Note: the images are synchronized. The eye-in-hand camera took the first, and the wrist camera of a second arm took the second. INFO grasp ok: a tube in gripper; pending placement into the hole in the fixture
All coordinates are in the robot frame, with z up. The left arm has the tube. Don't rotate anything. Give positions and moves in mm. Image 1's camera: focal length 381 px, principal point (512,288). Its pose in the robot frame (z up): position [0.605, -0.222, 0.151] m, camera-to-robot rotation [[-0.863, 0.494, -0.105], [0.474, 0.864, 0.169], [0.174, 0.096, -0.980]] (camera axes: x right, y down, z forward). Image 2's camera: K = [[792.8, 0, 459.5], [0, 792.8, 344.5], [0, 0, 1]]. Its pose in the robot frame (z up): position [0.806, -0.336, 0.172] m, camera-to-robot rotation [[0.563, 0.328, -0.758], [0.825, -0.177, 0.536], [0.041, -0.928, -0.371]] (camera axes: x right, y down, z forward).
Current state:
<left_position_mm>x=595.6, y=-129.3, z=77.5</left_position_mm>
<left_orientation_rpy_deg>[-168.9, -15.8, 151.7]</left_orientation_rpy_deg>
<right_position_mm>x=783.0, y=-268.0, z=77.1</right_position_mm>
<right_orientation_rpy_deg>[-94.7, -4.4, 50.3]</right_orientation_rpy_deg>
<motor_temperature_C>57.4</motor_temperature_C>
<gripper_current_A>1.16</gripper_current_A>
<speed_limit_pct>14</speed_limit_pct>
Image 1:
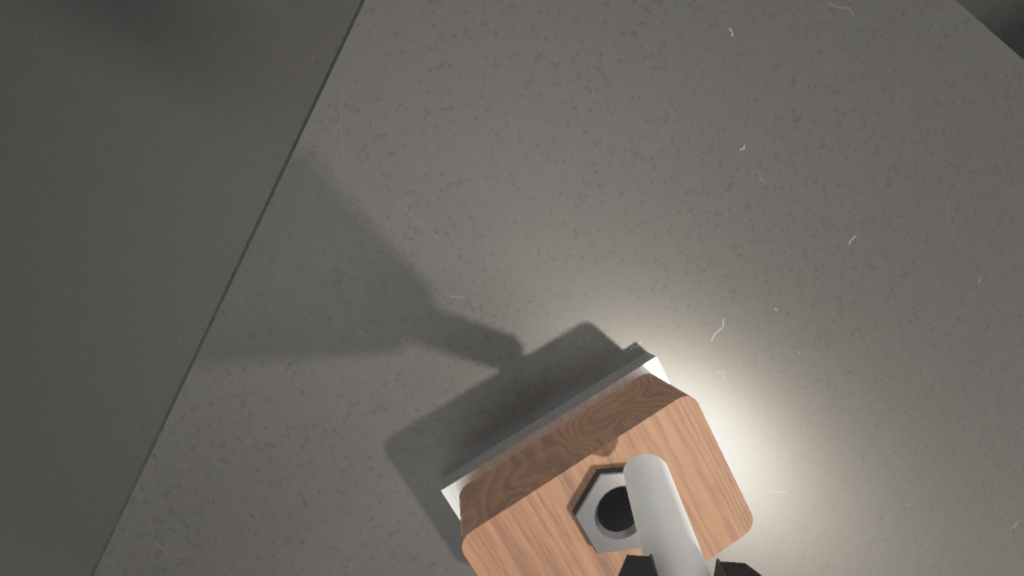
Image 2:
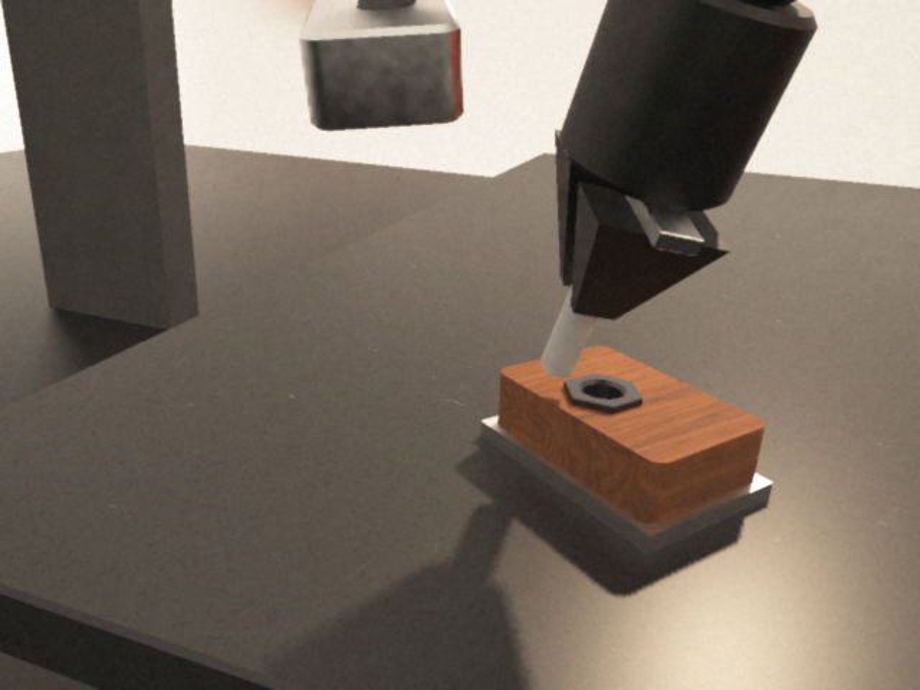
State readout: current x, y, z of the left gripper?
x=595.6, y=-129.3, z=77.5
